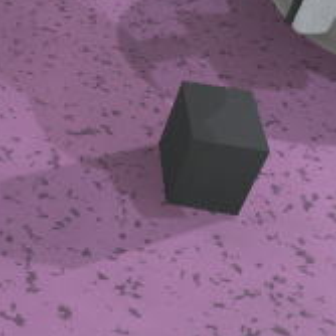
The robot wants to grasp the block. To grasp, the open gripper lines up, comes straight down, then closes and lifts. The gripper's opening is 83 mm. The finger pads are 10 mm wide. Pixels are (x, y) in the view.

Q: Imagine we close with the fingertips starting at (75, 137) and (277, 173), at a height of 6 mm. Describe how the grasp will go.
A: It's held firmly, and lifts cleanly.
